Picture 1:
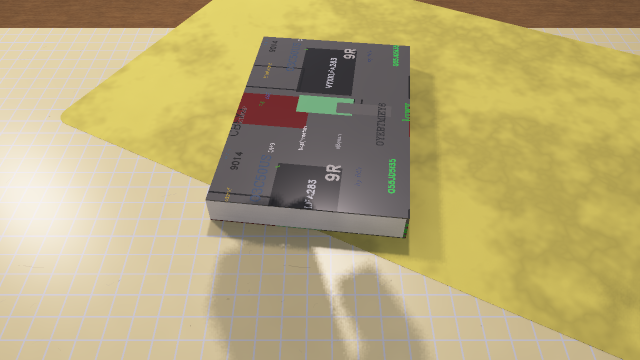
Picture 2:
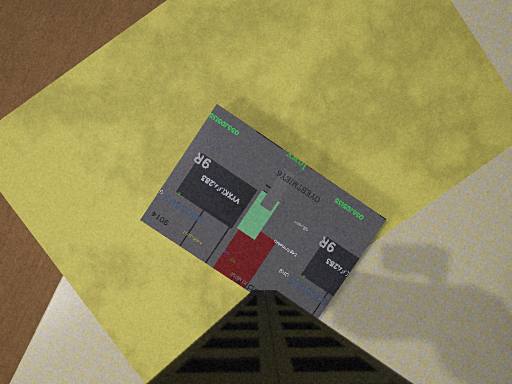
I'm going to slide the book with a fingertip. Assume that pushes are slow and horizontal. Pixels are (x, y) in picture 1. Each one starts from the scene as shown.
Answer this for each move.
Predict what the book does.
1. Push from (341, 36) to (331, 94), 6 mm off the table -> It slides along with almost no turn.
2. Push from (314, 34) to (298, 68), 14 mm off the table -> It slides, and turns counterclockwise by about 10° (seen from above).
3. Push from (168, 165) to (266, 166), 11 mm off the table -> It slides, and turns counterclockwise by about 15° (seen from above).
